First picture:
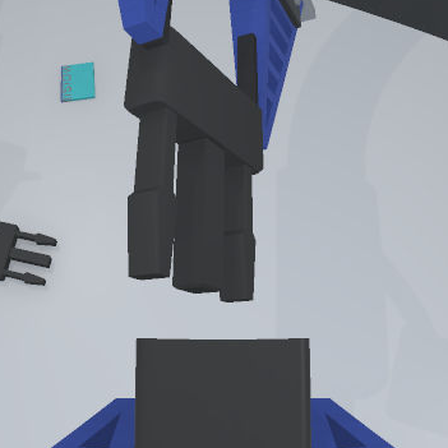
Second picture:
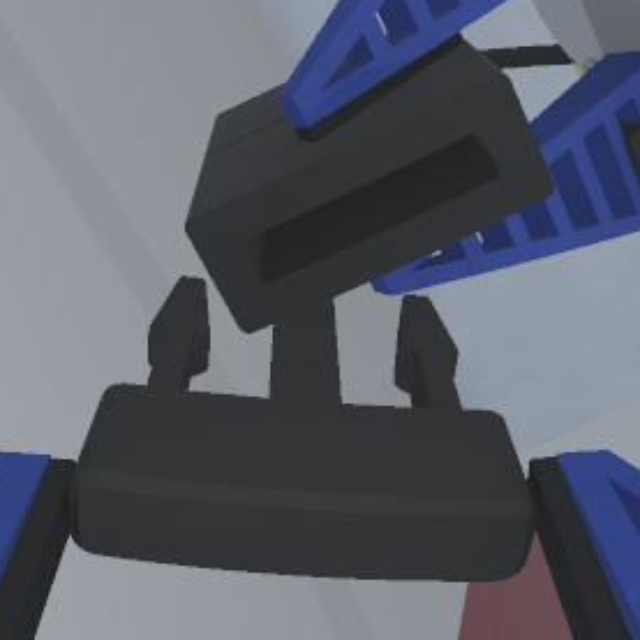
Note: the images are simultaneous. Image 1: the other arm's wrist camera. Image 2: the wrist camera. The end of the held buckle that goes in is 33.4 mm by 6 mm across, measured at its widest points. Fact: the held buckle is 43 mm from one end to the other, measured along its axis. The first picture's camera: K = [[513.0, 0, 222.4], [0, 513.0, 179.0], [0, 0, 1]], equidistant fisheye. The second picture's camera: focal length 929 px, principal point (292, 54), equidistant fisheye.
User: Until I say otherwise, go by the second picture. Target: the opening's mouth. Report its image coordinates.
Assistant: (371, 209)
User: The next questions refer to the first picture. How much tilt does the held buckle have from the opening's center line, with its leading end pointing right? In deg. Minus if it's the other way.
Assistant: 0
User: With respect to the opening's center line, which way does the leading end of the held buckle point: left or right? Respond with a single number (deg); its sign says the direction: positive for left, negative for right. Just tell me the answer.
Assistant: 0
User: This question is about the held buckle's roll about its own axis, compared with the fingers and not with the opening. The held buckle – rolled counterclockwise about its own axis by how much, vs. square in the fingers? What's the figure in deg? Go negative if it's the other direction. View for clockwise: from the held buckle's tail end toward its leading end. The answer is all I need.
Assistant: -5
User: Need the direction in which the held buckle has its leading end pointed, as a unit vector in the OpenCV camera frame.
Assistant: [-0.01, 0.93, -0.37]
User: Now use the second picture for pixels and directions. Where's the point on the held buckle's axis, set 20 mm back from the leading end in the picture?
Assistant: (303, 396)
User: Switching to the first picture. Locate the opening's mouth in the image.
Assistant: (222, 347)
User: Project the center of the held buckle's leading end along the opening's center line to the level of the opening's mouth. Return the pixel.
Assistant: (197, 350)
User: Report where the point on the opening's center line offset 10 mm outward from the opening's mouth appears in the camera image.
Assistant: (222, 280)
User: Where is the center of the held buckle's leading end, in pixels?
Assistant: (198, 290)
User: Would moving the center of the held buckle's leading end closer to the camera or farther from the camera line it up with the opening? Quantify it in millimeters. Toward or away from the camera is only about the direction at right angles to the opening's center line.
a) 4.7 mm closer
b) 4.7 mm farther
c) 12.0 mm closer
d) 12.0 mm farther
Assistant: c
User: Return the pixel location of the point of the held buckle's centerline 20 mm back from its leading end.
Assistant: (200, 181)
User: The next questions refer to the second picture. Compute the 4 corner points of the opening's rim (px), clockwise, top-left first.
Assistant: (239, 242), (483, 128), (503, 174), (262, 286)
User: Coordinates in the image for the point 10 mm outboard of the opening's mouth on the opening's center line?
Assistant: (379, 238)
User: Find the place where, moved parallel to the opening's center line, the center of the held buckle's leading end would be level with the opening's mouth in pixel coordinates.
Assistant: (301, 275)
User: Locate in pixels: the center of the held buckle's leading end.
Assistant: (302, 309)
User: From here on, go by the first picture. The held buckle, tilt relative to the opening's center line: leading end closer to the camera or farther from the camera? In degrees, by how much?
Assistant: 1° closer
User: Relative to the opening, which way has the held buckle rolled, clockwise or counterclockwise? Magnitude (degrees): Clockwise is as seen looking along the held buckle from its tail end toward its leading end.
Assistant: 31° clockwise
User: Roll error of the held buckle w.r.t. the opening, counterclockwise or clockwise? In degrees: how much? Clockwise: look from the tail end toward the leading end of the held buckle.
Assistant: 31° clockwise
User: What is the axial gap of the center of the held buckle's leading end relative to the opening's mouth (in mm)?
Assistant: 10.2
